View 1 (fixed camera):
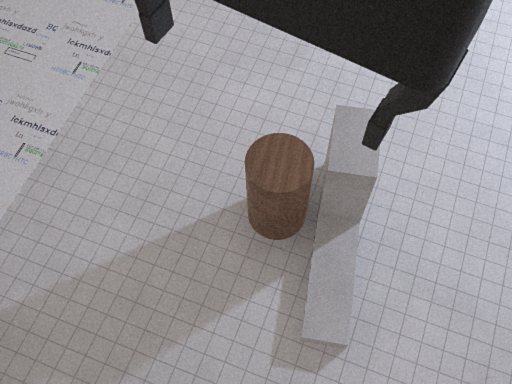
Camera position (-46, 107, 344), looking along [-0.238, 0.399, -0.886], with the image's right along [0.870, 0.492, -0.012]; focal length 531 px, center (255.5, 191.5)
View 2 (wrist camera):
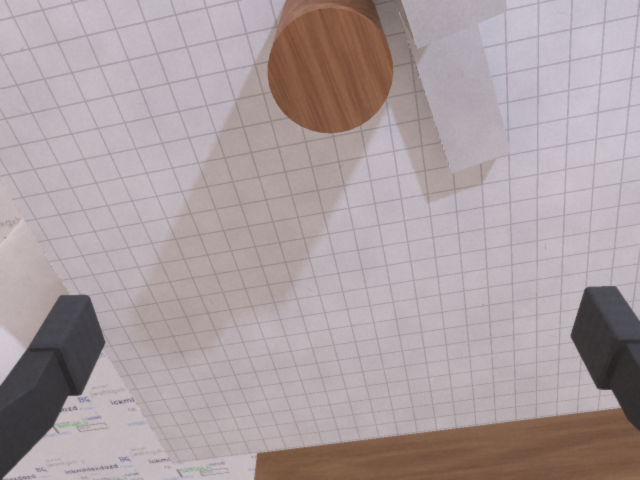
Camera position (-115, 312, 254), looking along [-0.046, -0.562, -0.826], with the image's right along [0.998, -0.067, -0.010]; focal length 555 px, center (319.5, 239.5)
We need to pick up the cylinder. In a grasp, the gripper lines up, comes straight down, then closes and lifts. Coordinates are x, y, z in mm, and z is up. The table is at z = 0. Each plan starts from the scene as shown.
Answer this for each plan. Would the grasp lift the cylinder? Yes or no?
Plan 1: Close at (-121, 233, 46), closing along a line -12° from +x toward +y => No
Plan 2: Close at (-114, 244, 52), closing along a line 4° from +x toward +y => Yes
